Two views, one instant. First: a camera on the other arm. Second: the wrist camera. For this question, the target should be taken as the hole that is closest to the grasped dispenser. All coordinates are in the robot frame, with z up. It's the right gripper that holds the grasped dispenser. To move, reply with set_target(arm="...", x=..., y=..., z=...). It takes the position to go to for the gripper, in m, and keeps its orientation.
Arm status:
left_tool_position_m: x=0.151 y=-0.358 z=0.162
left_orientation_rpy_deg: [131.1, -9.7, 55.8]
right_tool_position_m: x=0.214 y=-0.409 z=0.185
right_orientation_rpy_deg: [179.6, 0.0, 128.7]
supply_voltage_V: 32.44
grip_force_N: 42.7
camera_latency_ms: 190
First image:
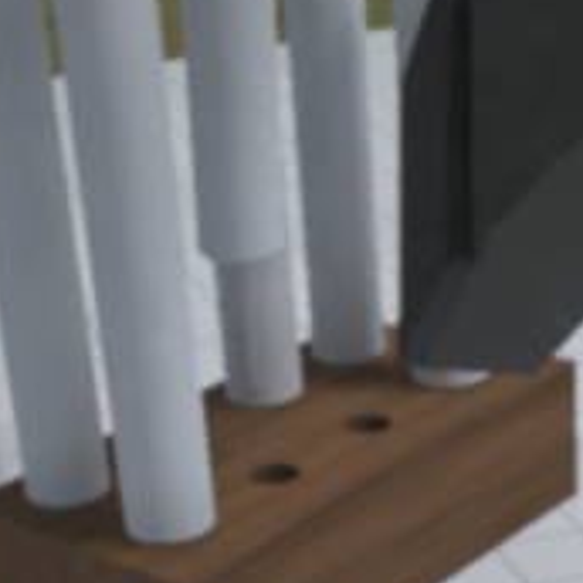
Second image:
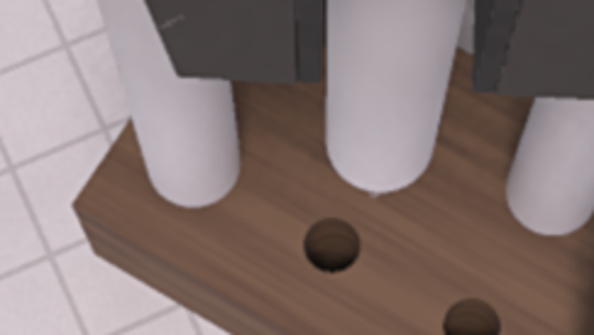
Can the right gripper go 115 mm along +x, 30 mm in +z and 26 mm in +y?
set_target(arm="right", x=0.329, y=-0.383, z=0.215)
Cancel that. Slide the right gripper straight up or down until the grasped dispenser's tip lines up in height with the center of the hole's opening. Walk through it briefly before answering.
Now at x=0.214 y=-0.409 z=0.185
Move by x=0.000 y=0.000 z=-0.010
x: 0.214 + 0.000 = 0.214
y: -0.409 + 0.000 = -0.409
z: 0.185 - 0.010 = 0.175
Final answer: set_target(arm="right", x=0.214, y=-0.409, z=0.175)
